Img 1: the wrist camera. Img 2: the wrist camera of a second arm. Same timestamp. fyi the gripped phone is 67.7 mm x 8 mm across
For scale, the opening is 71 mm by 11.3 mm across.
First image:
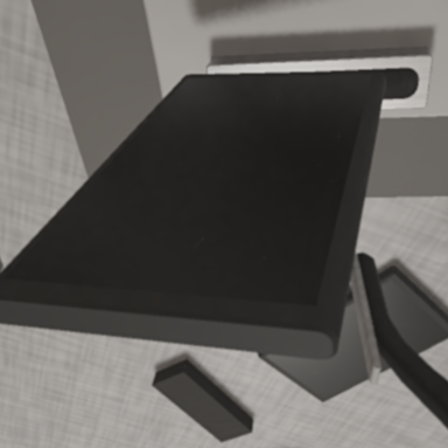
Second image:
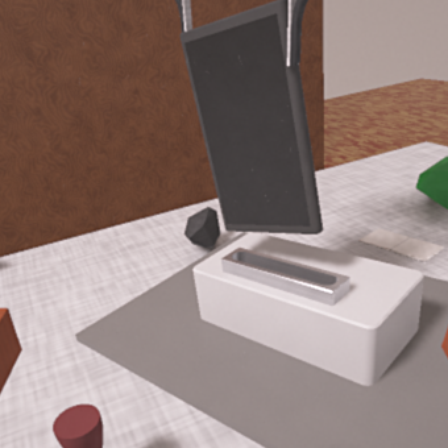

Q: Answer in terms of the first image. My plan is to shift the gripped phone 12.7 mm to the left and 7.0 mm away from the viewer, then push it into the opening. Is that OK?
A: No. That move goes the wrong way. Swing the gripped phone's rear end 9° to the right, pivoting on its tip. Twist it 2° clockwise, as seen from its rear end. Move the gripped phone 12.7 mm to the right and 7.0 mm away from the viewer. Then slide it straight in.

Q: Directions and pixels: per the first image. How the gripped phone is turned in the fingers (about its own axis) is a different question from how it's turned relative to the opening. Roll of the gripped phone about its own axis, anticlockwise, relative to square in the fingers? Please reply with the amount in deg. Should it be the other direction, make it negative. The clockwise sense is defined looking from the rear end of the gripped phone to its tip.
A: 7

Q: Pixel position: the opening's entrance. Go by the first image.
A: (316, 87)

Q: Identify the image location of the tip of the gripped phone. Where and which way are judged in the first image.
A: (279, 83)

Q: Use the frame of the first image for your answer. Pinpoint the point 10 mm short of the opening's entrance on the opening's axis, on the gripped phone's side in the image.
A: (316, 98)

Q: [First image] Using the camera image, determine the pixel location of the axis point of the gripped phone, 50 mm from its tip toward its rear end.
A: (238, 156)

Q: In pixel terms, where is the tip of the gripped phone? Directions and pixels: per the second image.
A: (271, 230)

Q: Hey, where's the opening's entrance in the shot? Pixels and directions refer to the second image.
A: (281, 267)

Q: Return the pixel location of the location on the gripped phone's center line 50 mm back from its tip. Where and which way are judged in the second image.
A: (254, 144)

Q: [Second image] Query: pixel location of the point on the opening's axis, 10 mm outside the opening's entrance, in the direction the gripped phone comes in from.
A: (280, 251)

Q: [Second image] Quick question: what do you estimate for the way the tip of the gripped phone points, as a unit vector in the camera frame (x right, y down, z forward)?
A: [0.22, 0.88, 0.41]

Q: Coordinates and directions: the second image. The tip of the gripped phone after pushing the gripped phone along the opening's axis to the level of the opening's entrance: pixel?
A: (272, 256)

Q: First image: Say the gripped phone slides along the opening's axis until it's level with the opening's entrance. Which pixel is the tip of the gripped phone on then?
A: (282, 64)
